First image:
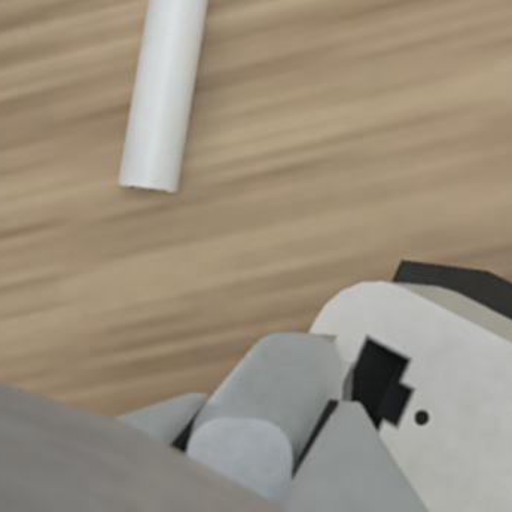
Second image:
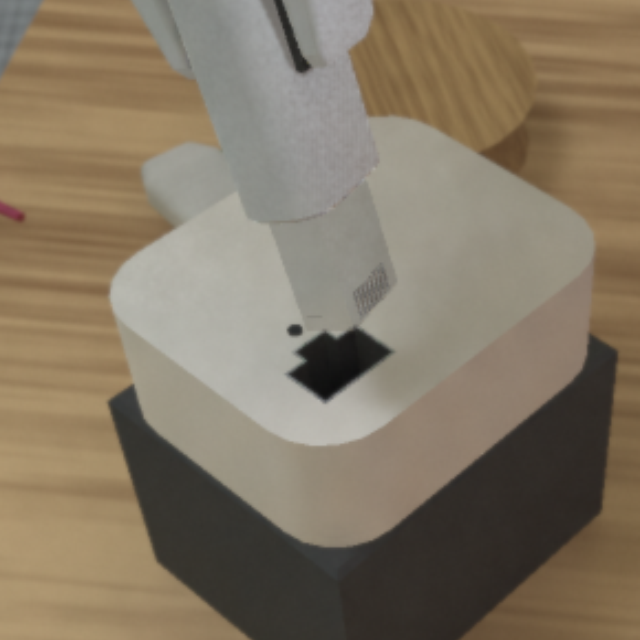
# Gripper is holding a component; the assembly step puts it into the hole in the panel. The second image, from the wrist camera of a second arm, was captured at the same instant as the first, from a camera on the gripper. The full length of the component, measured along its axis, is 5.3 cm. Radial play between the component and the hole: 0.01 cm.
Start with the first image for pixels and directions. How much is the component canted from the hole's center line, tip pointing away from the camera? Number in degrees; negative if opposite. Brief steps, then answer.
Tip at x=309, y=378
30 mm back along its center line: x=273, y=438
If it were straight, that would be at x=192, y=382
The difference has a component of 72.2 px nearer to the camera
At about 8.03 px/mm, that's 72.2 / 8.03 = 9.0 mm
Its rear end leans asin(9.0 / 30) = 17° that way, so its tip points further from the camera
So: 17
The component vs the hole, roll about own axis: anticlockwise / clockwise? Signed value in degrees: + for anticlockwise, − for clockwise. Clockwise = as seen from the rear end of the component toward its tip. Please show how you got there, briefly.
Across its tip, its midline runs from x=275, y=376 to x=343, y=380
Matched to the hole, that would run from x=278, y=364 to x=341, y=391
So it's rolled about 20° anticlockwise
So: 20
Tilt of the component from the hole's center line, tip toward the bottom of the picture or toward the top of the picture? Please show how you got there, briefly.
Tip at x=309, y=378
30 mm back along its center line: x=273, y=438
If it were straight, that would be at x=192, y=382
The difference has a component of 59.1 px toward the bottom of the picture
At about 9.28 px/mm, that's 59.1 / 9.28 = 6.4 mm
Its rear end leans asin(6.4 / 30) = 12° that way, so its tip points toward the top of the picture
So: up
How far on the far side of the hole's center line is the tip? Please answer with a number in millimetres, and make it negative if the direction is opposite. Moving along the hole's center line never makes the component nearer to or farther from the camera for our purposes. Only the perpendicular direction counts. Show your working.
The first image: tip at x=309, y=378, hole at x=370, y=389
The second image: tip at x=353, y=307, hole at x=340, y=363
Let g be the gap along the axis, d the offset away from the first image's camera, and s the offset downward in the first image
s ≈ -1.8 mm
In the first image it looks 7.7 mm out along the axis: 0.4 g + 0.91 d + 0.01 s = 7.7
In the second image it looks 6.4 mm out along the axis: 0.71 g - 0.27 d + 0.65 s = 6.4
Solving: g = 11.9 mm, d = 3.3 mm
So: 3.3
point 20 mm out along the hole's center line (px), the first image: x=304, y=393
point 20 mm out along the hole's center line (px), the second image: x=326, y=240
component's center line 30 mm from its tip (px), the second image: x=272, y=59
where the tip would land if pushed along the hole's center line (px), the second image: x=360, y=377
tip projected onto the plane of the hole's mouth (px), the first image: x=348, y=376
